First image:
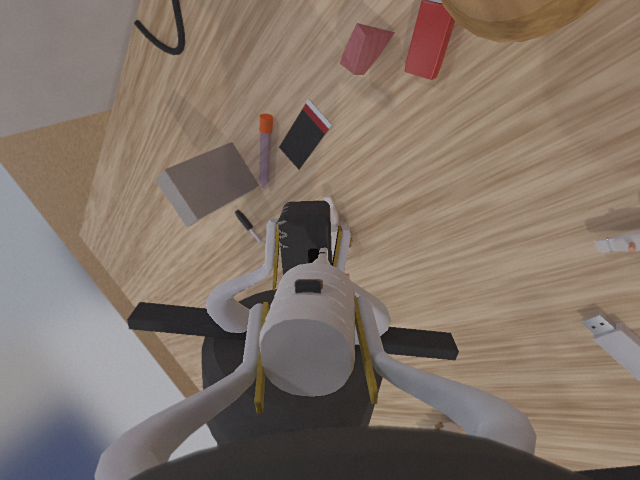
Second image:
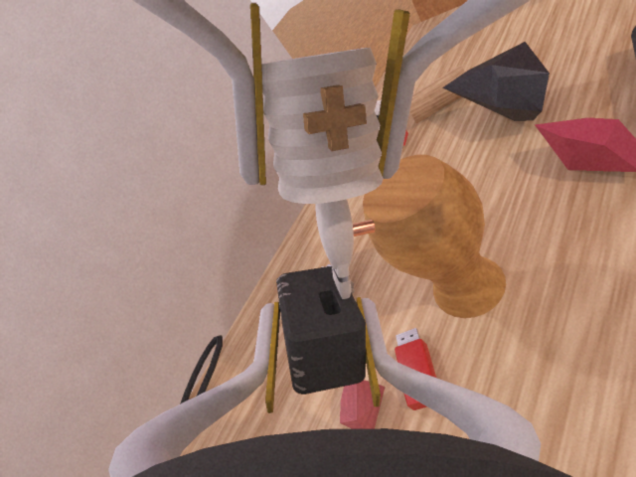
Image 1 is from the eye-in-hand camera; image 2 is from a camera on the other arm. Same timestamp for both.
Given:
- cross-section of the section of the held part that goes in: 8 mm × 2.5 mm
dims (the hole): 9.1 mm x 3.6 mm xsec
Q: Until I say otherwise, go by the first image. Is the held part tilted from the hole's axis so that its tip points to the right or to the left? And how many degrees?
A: 4.5 degrees right

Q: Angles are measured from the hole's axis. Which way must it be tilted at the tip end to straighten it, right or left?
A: left

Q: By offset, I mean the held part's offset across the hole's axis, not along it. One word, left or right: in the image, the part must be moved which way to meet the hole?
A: left

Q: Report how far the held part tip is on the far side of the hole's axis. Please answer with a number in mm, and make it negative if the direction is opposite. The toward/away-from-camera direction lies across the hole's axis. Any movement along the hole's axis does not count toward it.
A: -2.3

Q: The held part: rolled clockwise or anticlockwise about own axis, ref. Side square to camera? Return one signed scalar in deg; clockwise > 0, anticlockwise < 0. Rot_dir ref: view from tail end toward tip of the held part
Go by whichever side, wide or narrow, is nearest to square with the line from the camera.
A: -12.1

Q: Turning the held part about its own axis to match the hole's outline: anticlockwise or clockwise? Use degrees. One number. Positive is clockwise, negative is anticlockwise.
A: 0.3
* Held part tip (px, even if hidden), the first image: [324, 256]
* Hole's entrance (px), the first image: [313, 261]
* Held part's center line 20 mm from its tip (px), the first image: [319, 287]
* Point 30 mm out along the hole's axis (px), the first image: [310, 312]
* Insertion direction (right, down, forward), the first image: [0.02, -0.38, 0.92]
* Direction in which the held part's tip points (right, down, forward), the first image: [0.09, -0.39, 0.92]
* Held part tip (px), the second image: [342, 291]
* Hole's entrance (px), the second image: [329, 301]
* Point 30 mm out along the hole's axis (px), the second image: [321, 172]
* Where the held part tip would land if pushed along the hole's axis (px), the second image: [343, 293]
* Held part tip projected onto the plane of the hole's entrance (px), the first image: [324, 255]

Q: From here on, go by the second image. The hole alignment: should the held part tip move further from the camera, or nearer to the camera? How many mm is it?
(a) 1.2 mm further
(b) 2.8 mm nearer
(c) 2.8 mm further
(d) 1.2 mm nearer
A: b

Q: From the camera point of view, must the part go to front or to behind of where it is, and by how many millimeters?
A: To front, 2.8 mm
